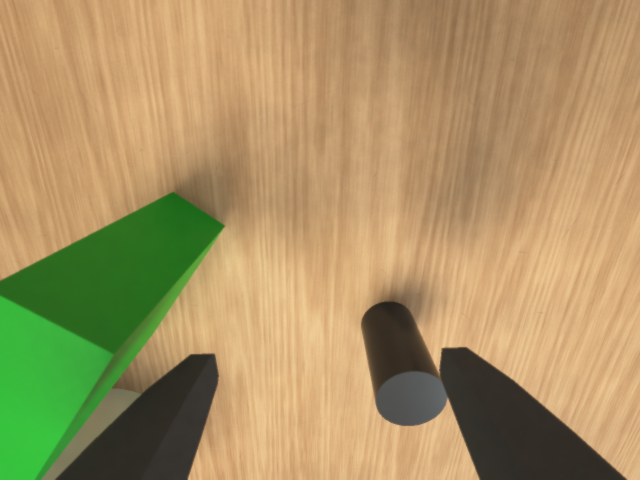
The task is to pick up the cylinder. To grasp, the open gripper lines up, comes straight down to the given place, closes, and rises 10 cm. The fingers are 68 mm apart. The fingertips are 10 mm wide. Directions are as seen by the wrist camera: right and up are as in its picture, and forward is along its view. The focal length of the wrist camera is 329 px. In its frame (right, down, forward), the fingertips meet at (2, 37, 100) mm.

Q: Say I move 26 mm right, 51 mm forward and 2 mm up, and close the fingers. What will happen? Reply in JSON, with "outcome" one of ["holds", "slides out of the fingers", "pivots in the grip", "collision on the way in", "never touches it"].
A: {"outcome": "holds"}
